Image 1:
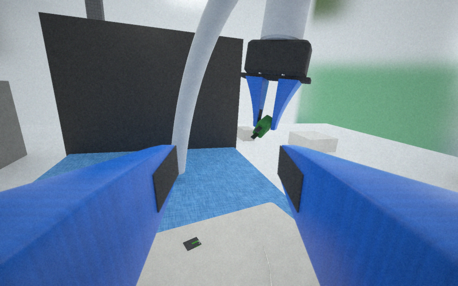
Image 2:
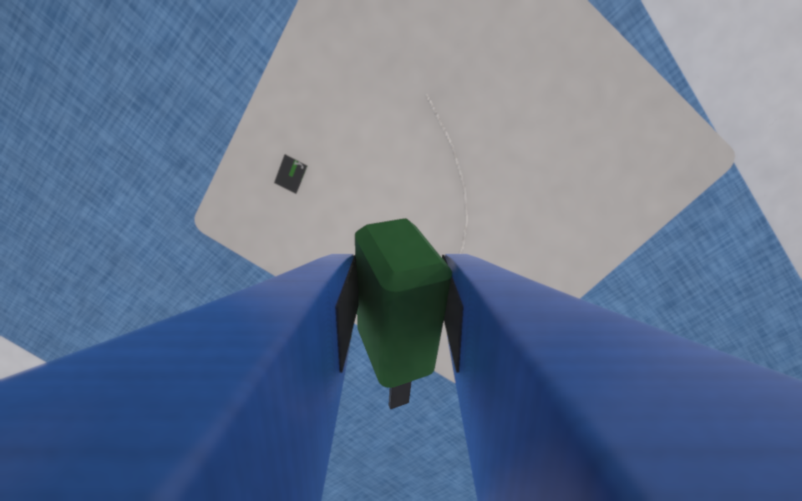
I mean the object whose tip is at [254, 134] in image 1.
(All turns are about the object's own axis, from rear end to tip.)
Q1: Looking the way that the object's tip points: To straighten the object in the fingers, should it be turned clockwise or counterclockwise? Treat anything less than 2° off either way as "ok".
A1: clockwise
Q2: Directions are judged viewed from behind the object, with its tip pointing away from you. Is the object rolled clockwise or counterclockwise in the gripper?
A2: counterclockwise
